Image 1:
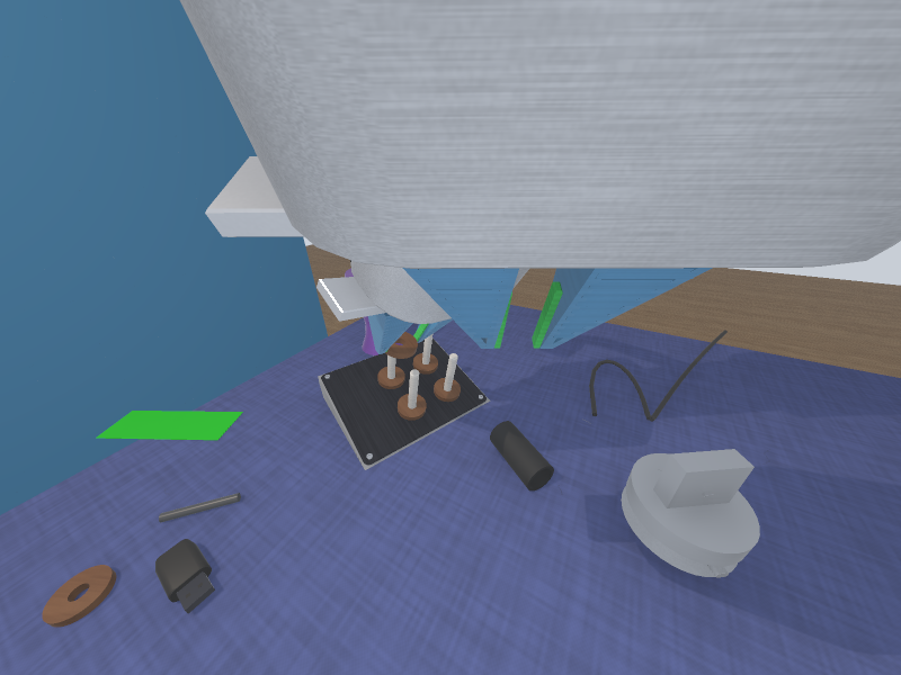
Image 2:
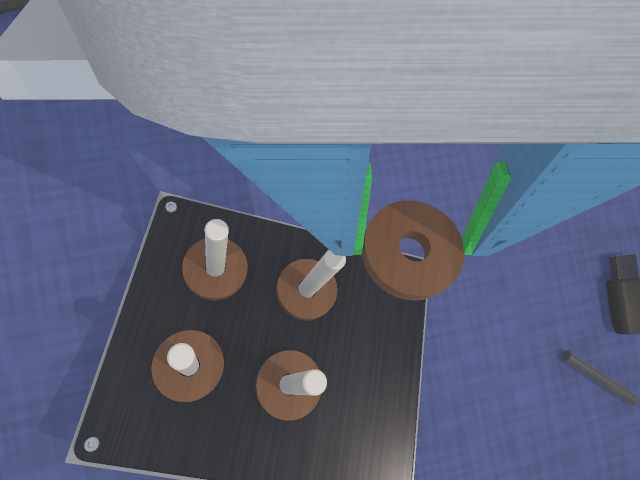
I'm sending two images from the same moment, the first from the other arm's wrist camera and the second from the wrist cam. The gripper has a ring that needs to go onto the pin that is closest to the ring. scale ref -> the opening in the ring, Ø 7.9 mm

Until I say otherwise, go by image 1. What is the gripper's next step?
Tilt the ring's tail end 7° left and 4° to the near side, pivoting on its leading end. Move the ring 13 mm right and 3 mm to the far side. Then guide it straight on.
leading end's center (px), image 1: (398, 346)
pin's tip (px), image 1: (414, 372)
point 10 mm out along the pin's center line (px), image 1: (415, 363)
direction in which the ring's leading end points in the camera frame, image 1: [-0.24, 0.77, 0.59]
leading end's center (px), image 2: (409, 252)
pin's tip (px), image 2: (335, 258)
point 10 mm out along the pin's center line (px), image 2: (344, 248)
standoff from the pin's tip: 29 mm
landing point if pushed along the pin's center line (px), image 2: (370, 280)
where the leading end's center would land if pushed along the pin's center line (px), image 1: (398, 374)
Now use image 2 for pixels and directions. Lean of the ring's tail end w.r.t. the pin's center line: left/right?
left
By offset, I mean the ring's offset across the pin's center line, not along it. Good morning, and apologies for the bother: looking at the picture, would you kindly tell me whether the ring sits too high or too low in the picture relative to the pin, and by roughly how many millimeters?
Too low, by 6 mm
